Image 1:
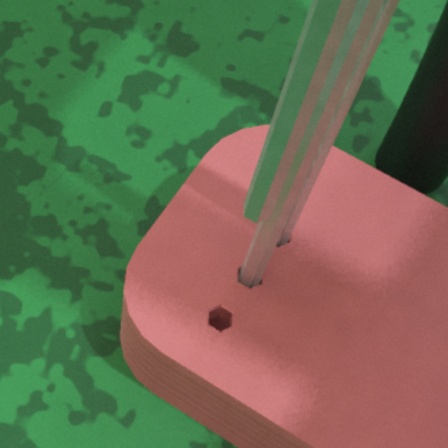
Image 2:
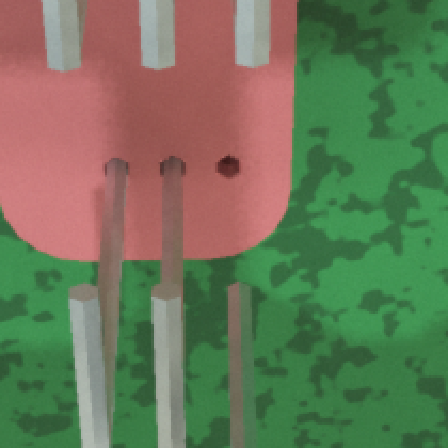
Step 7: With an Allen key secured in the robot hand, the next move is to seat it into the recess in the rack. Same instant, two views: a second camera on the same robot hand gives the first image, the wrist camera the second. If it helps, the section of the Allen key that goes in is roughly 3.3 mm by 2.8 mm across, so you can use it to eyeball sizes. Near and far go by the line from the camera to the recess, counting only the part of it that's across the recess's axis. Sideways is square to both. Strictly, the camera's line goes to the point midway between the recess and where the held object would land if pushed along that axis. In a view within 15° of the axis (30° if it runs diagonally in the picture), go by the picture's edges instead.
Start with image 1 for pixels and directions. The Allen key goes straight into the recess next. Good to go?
Yes. It's lined up and straight, so guide it straight in.
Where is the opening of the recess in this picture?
(220, 318)
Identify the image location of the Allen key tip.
(256, 211)
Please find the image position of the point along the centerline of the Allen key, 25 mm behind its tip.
(318, 43)
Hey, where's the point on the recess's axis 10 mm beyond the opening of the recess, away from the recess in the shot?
(232, 287)
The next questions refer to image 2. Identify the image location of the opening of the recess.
(228, 167)
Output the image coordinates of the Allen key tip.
(238, 290)
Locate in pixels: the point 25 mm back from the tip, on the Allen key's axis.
(243, 425)
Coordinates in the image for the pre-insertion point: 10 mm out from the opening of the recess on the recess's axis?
(231, 205)
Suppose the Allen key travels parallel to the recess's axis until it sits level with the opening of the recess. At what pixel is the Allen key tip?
(230, 169)
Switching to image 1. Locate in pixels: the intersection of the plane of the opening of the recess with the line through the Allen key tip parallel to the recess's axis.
(217, 318)
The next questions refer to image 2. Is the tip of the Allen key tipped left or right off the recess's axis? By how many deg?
Right, 1 degree
